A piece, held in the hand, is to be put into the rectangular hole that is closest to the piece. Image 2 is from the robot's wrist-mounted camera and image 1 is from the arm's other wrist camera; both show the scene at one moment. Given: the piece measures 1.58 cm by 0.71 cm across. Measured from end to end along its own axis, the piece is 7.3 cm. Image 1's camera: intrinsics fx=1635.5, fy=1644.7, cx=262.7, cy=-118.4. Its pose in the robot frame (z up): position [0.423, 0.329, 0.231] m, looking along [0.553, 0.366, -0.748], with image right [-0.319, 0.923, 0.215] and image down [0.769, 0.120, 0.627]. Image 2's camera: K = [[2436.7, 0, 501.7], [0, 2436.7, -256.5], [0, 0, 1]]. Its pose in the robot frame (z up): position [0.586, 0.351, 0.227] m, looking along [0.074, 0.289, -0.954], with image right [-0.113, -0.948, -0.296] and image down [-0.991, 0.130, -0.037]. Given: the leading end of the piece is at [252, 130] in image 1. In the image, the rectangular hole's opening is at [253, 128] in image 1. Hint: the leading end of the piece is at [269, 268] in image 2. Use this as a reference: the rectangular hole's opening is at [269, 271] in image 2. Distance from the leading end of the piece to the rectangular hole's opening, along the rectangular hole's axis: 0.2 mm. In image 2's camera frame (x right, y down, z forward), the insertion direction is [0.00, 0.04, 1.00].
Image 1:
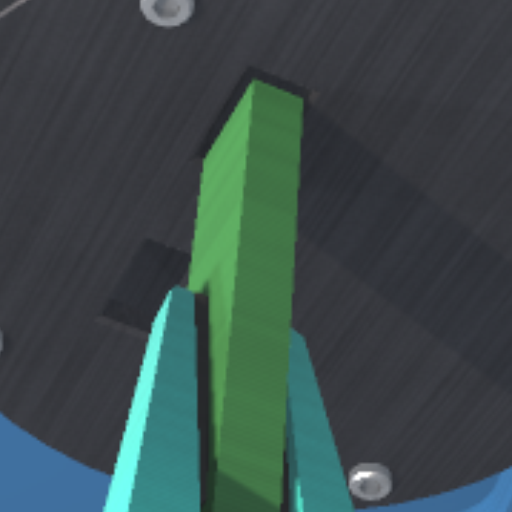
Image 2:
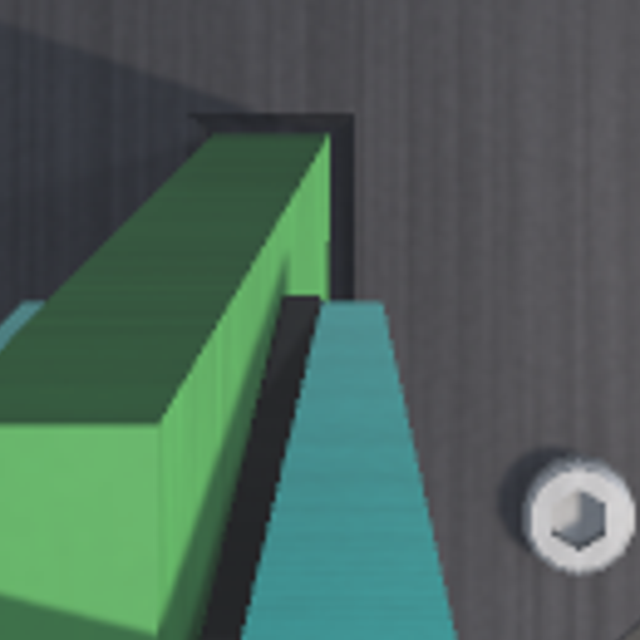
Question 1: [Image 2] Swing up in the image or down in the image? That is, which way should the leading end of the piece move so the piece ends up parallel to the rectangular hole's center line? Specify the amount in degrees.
Up, 0.1 deg
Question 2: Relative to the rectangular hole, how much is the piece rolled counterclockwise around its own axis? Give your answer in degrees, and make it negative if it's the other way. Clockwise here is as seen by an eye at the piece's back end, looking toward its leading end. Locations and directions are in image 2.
0.0
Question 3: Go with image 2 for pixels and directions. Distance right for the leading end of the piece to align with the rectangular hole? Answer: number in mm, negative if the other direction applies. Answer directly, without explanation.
0
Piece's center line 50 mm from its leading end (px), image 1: [223, 444]
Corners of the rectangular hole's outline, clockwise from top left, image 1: [251, 70], [312, 94], [255, 183], [196, 160]
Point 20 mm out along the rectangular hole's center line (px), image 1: [243, 237]
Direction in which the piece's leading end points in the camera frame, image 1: [0.06, -0.54, 0.84]
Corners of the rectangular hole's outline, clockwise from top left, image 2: [198, 126], [342, 126], [341, 418], [196, 418]
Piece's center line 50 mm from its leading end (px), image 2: [149, 488]
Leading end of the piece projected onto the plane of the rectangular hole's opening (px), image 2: [269, 267]
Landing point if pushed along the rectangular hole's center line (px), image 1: [252, 129]
